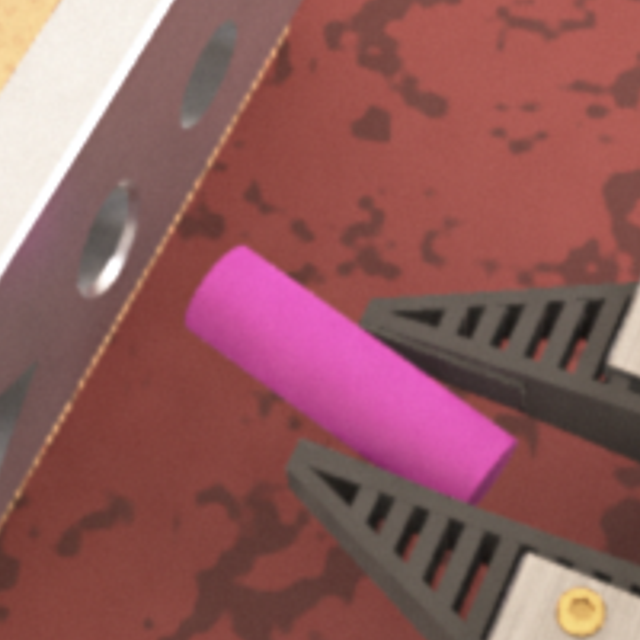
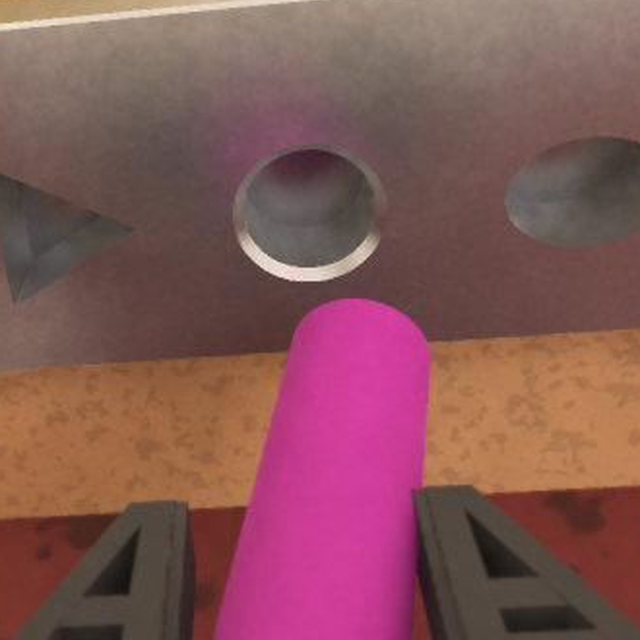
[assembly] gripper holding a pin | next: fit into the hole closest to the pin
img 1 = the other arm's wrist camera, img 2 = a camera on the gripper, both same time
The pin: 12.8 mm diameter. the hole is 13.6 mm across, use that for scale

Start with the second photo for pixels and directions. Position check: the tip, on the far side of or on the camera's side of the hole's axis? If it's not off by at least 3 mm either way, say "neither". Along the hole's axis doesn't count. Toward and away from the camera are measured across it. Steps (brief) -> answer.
The second photo: tip at (360, 354), hole at (309, 215)
The first photo: tip at (217, 287), hole at (110, 239)
Let g be the gap along the axis, d the offset away from the second photo's camera, and s the offset to the right in the second photo
s ≈ 2.3 mm
In the second photo it looks 13.5 mm out along the axis: 0.45 g + 0.89 d - 0.02 s = 13.5
In the first photo it looks 14.9 mm out along the axis: 0.94 g + 0.32 d + 0.11 s = 14.9
Solving: g = 12.6 mm, d = 8.9 mm
Final answer: far side
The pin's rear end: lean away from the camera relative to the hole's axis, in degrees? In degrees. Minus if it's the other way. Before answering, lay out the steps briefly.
If it were straight, the pin would be seen about 36° from end-on
It's seen about 40° from end-on
Its rear end leans 40 - 36 = 4° away from the camera, so its tip points towards the camera
Final answer: +4
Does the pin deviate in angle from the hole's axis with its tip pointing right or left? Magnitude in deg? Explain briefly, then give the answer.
Tip at (360, 354)
20 mm back along its center line: (331, 525)
If it were straight, that would be at (392, 513)
The difference has a component of 62.9 px left
At about 13.5 px/mm, that's 62.9 / 13.5 = 4.7 mm
Its rear end leans asin(4.7 / 20) = 14° that way, so its tip points right
Final answer: 14° right
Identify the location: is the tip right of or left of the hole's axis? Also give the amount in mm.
2.3 mm right
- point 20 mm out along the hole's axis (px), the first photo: (254, 296)
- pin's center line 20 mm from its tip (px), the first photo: (340, 376)
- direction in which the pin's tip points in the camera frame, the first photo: [-0.79, -0.57, 0.22]
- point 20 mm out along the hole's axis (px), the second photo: (327, 323)
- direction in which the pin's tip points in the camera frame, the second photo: [0.26, -0.48, 0.84]
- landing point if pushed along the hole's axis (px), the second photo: (345, 284)
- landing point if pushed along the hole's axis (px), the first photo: (130, 253)
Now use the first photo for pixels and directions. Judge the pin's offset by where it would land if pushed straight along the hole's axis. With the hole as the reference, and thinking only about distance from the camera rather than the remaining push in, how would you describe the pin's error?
Further from the camera than the target
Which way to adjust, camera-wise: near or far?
Near.
